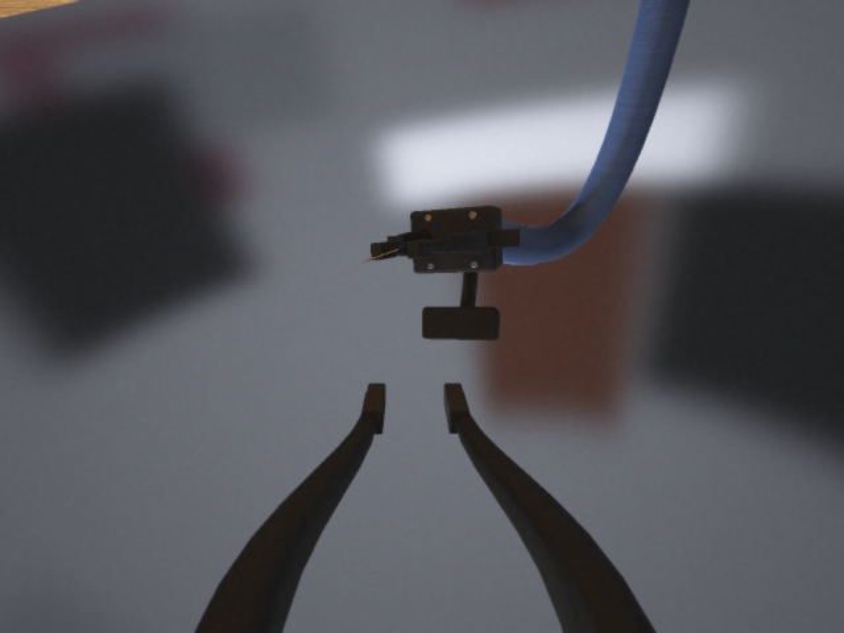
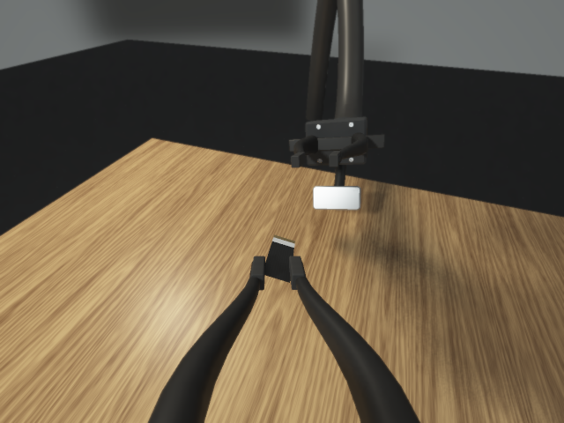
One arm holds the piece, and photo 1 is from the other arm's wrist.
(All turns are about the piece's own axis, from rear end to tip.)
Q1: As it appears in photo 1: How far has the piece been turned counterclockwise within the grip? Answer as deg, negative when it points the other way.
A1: +15
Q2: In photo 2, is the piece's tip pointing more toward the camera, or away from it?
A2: away
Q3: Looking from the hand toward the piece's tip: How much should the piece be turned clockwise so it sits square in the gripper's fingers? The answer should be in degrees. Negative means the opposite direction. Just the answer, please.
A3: -15
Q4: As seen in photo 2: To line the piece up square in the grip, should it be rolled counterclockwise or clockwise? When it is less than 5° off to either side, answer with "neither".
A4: counterclockwise
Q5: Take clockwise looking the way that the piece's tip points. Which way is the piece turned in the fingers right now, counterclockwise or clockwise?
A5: clockwise
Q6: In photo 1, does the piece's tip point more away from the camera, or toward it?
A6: toward
